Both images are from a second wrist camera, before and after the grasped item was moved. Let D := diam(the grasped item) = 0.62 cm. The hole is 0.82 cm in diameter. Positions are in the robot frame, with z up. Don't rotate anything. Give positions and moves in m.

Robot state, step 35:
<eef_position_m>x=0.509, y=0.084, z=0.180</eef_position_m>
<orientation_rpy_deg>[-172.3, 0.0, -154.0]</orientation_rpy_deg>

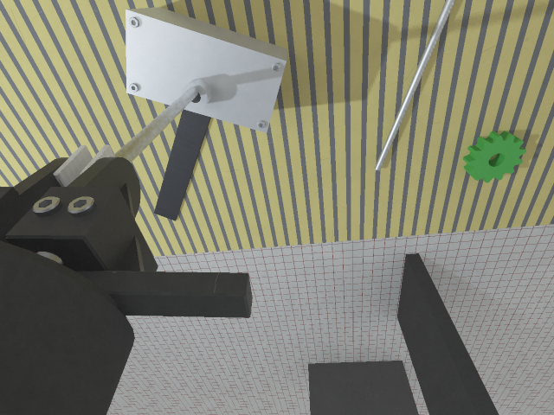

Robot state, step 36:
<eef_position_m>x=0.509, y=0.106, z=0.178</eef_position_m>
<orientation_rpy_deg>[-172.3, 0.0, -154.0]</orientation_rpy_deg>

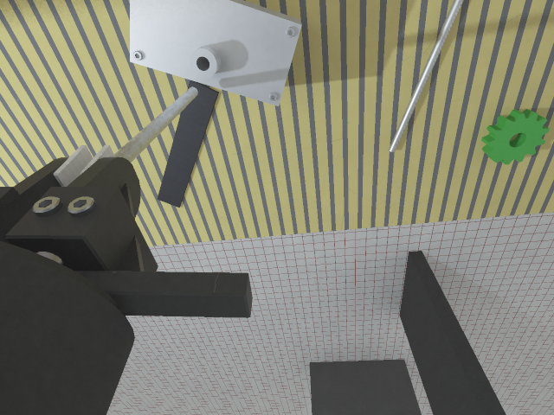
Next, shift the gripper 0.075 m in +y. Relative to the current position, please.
x=0.000, y=0.075, z=0.000
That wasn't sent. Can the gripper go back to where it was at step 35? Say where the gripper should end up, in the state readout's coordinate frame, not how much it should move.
x=0.509, y=0.084, z=0.180
